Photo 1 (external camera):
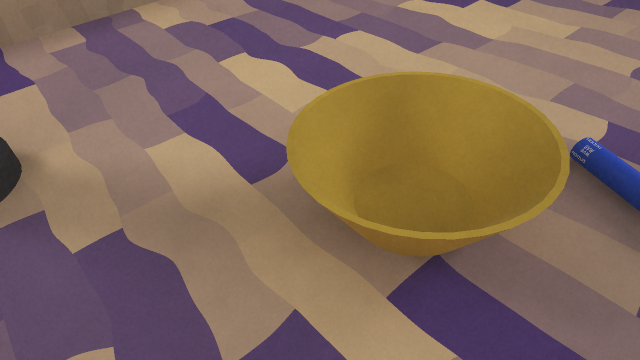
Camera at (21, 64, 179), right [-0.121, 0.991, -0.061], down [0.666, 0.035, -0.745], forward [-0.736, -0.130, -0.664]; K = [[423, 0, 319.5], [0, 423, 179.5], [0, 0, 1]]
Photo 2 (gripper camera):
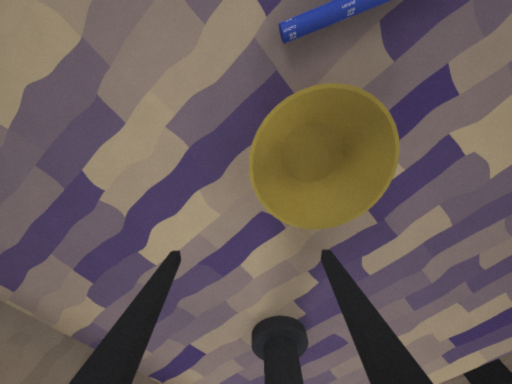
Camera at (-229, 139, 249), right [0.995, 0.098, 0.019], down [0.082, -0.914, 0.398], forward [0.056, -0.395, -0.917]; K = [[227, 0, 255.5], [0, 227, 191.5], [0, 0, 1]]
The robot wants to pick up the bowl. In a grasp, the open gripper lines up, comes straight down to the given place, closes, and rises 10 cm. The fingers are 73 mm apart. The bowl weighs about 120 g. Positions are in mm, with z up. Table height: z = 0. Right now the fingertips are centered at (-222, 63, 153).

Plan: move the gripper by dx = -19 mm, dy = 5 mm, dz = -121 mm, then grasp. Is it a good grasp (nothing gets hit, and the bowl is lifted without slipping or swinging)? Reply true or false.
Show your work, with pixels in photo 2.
Open fingertips: (196, 170) and (269, 170)
Their height above the table: 32 mm
Way in: clear.
The fingers overlap it by 18 mm from their tips.
Width at the pads: 14 mm
Once gripped, the pads press on it about 20° from head-on.
Weight: about 120 g
Center of mass: (315, 157), 61 mm horizontally from the middle of where it's gripped
That's more twist than the pads can resist.
Answer: false

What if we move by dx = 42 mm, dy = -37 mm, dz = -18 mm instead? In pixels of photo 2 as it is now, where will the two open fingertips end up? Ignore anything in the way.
(255, 285) and (364, 284)

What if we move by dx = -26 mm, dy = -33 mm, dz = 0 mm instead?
(136, 298) and (265, 296)
